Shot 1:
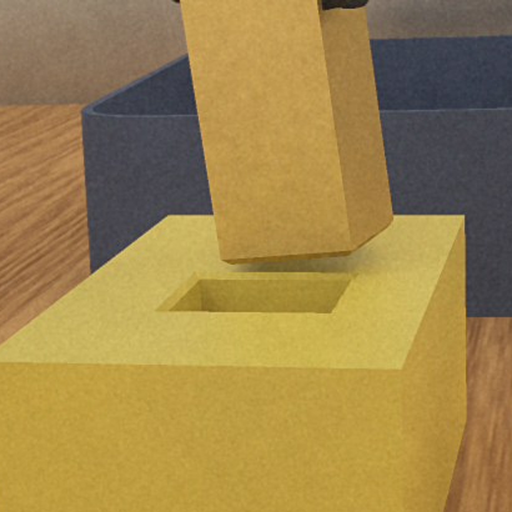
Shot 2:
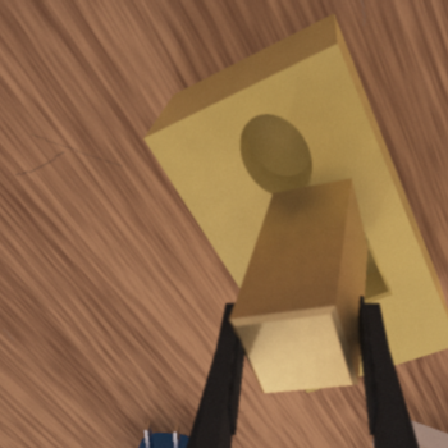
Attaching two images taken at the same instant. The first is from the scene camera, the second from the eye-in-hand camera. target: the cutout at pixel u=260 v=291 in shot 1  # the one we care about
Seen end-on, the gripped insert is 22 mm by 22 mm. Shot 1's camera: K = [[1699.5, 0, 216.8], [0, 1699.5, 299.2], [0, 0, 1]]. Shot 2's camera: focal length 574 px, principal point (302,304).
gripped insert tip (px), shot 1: (309,246)
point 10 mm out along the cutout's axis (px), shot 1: (257,226)
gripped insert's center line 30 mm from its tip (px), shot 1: (282,61)
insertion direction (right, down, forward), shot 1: [0.04, 0.97, 0.23]
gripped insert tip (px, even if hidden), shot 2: (321,218)
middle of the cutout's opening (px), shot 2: (337,276)
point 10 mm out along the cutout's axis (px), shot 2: (338,295)
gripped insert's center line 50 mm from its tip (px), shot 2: (298,338)
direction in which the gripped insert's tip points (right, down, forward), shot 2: [0.12, -0.63, 0.77]
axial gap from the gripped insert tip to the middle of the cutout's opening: 2.5 mm
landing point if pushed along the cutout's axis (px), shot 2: (321,214)
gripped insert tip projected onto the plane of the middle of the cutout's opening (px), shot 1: (310,261)

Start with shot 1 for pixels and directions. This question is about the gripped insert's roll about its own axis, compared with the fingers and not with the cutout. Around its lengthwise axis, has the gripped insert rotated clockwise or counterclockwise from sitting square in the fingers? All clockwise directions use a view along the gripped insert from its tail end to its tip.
counterclockwise

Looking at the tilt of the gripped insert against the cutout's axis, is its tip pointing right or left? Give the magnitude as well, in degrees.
right, 6°

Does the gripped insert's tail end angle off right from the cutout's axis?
no

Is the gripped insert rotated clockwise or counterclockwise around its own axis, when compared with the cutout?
clockwise

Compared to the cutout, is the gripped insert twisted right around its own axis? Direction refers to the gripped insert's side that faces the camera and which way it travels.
no

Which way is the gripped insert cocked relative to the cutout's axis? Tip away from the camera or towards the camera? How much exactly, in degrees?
towards, 1°

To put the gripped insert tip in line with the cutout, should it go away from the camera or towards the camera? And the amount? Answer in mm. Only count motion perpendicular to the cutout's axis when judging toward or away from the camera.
towards, 20.3 mm

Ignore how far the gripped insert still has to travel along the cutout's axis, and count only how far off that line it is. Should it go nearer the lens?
Yes
